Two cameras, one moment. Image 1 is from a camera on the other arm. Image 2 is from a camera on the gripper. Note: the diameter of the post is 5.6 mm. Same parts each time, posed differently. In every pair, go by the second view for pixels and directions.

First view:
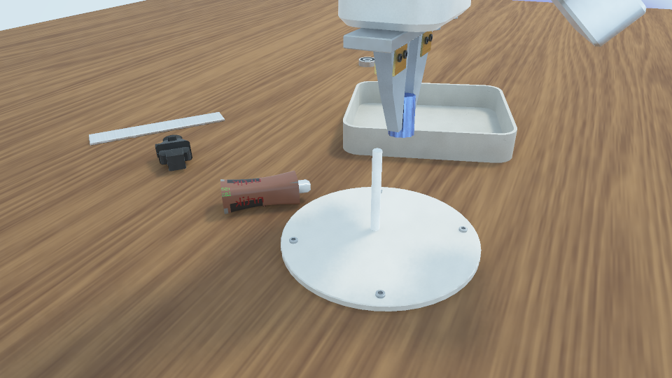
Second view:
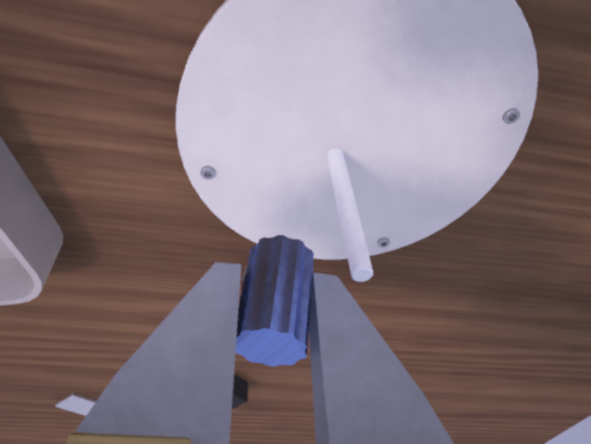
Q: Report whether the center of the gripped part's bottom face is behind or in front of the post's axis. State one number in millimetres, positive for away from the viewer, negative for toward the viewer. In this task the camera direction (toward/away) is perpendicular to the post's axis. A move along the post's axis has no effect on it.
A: -13
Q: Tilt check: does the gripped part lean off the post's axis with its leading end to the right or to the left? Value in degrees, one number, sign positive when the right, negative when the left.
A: 9
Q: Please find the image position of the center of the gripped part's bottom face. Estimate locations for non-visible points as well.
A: (282, 256)
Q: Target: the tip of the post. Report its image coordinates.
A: (362, 275)
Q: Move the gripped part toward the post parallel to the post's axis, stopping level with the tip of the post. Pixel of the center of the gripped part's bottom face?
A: (281, 251)

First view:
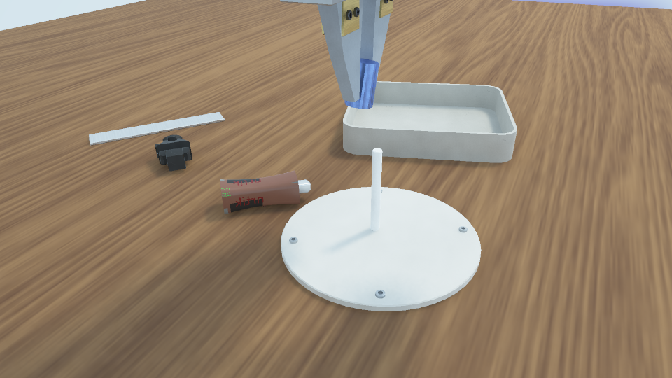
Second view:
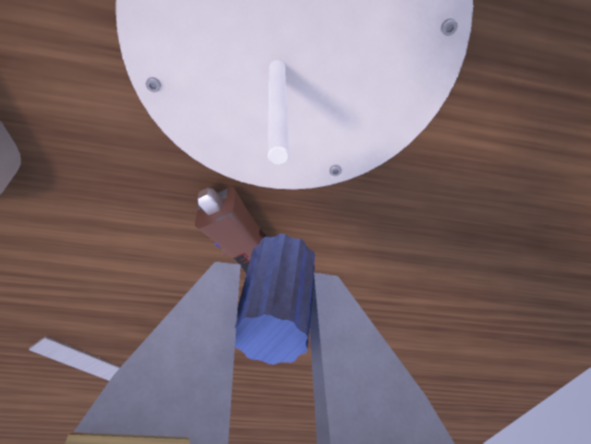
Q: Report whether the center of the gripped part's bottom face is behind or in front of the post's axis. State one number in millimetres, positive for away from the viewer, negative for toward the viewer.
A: 11
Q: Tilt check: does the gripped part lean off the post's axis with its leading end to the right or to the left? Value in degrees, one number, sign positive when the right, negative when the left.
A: 8
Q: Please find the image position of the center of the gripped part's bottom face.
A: (283, 259)
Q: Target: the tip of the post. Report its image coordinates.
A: (278, 156)
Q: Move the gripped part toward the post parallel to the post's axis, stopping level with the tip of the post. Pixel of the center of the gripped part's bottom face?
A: (282, 189)

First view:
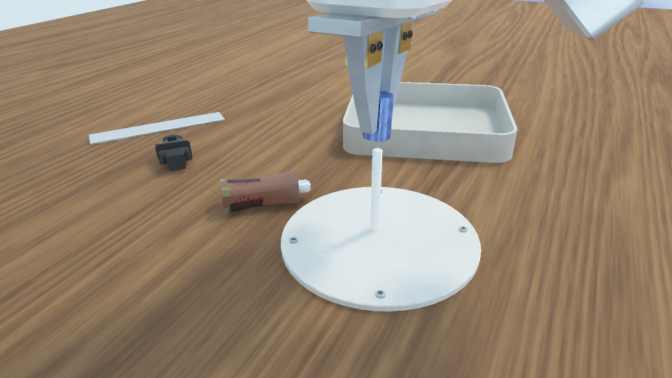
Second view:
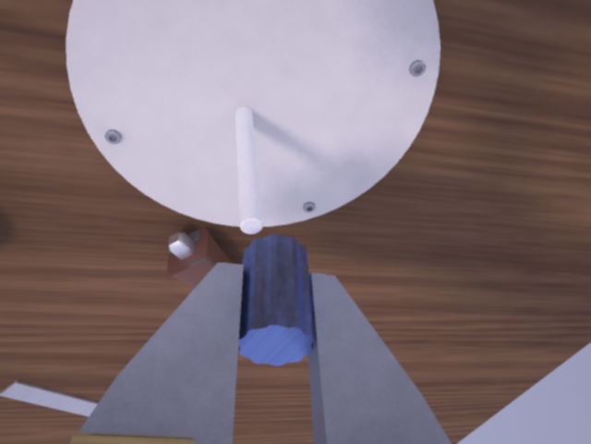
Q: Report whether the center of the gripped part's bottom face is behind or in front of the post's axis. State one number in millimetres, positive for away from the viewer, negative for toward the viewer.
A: 0
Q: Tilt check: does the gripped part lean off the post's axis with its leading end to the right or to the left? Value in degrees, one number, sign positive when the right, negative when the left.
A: 5
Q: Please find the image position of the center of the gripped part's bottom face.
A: (275, 256)
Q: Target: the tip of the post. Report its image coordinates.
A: (251, 227)
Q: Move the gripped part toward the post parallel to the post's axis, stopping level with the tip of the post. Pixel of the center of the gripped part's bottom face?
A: (271, 225)

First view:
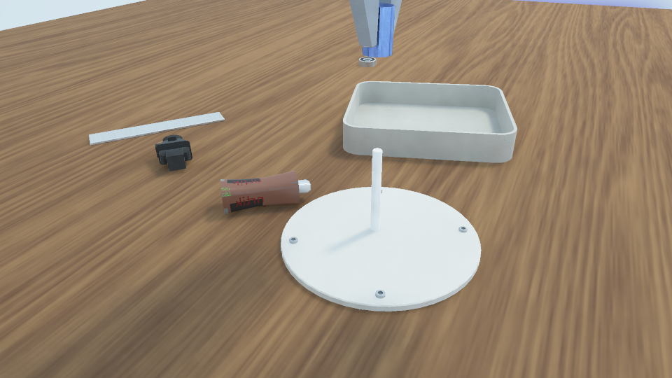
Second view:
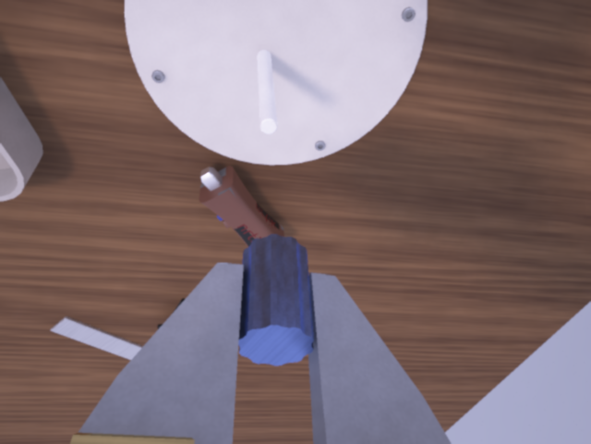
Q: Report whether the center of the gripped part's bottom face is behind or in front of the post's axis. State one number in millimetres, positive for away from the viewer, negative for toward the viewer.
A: 2
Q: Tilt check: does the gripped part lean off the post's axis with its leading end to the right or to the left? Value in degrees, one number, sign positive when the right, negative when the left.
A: 2
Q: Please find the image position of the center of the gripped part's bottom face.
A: (275, 256)
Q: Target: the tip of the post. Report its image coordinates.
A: (268, 127)
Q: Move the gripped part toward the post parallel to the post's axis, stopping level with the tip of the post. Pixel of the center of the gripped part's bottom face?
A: (267, 132)

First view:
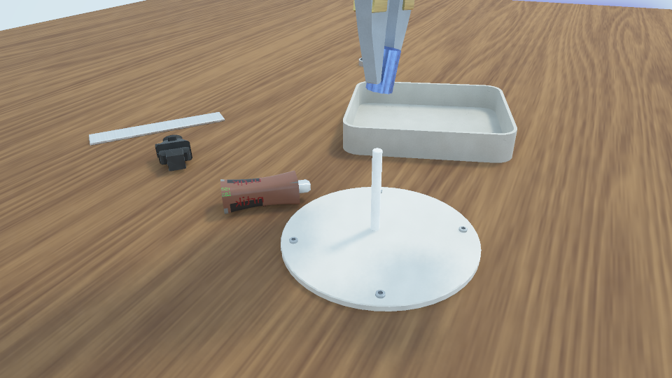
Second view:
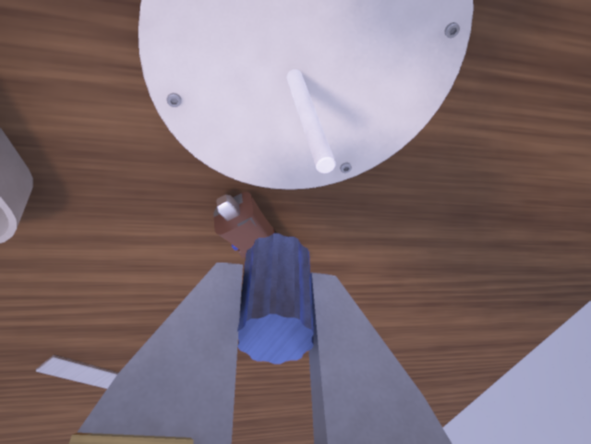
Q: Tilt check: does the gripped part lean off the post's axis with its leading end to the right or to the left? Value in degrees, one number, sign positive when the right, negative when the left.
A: 7
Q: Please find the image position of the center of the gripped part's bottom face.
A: (278, 258)
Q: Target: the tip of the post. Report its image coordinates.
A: (326, 166)
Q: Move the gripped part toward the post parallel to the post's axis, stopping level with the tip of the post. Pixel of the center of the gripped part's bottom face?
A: (263, 181)
